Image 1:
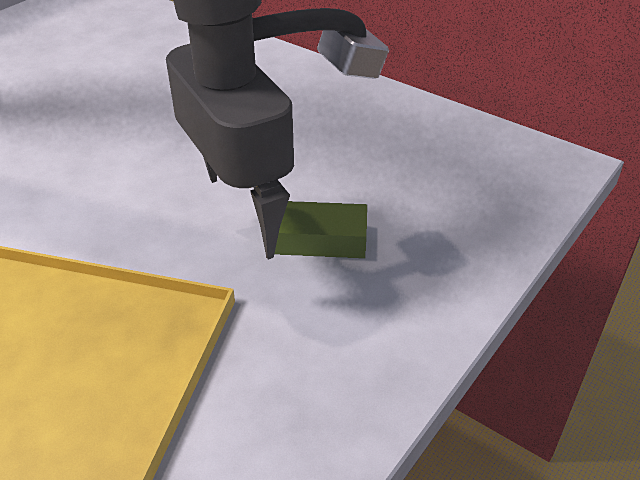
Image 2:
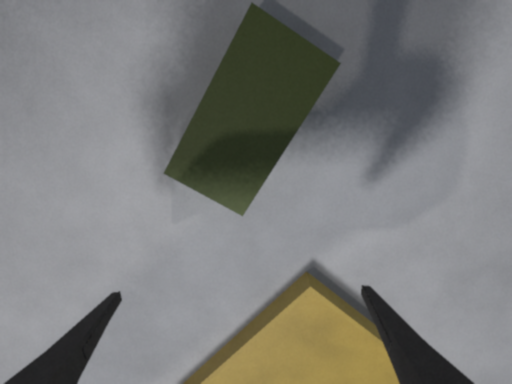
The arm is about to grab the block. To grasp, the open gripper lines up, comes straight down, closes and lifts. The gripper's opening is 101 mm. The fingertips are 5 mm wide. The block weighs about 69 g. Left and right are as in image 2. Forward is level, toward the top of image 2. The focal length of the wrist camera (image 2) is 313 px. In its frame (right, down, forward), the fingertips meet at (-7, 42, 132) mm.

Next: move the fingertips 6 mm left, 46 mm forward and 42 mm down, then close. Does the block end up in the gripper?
Yes

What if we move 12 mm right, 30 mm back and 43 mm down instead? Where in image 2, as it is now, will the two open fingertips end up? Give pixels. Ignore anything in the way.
(178, 289) and (352, 285)

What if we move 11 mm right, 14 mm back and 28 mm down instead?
(167, 281) and (361, 276)

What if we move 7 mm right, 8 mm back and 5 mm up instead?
(136, 318) and (379, 312)

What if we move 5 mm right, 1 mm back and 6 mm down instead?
(138, 288) and (367, 282)

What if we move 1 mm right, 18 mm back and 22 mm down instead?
(147, 295) and (345, 290)

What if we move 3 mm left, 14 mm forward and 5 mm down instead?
(114, 260) and (354, 254)
